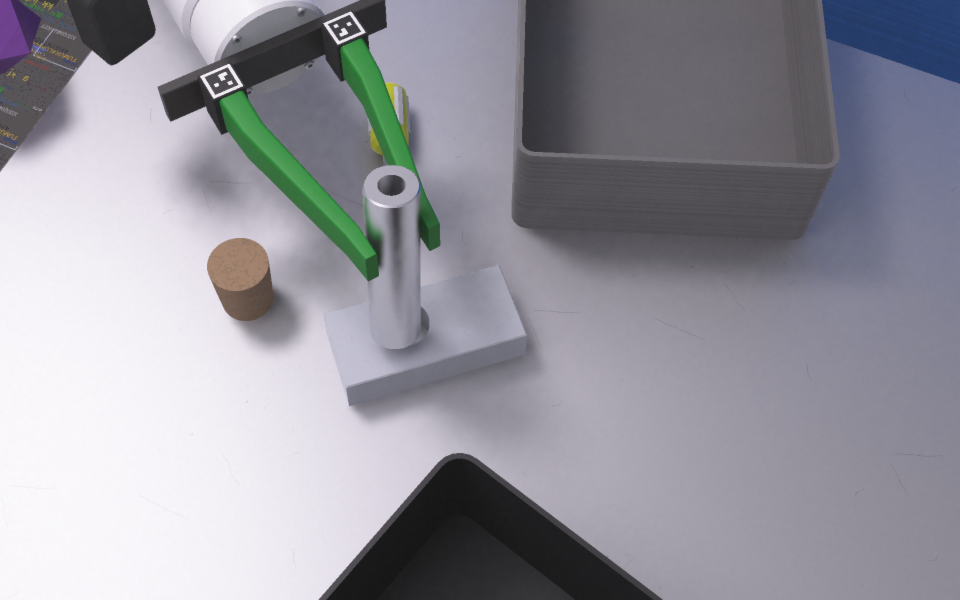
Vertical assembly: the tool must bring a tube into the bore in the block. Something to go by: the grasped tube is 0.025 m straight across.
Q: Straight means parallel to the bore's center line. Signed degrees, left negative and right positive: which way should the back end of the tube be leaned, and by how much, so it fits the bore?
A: -2°
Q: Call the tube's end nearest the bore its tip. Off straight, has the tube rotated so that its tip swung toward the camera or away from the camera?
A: Toward the camera
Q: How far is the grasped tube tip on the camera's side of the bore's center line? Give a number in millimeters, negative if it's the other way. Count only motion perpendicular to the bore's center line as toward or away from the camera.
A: 7.6
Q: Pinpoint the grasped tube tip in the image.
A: [395, 328]
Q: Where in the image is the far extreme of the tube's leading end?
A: [393, 308]
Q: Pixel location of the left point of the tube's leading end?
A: [369, 329]
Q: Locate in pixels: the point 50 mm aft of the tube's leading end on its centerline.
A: [393, 264]
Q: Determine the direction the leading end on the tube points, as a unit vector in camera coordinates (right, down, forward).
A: [-0.03, 0.62, 0.79]
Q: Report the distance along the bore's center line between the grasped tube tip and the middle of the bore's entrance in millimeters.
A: 10.0 mm
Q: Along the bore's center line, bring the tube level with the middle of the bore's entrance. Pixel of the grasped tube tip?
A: [396, 337]
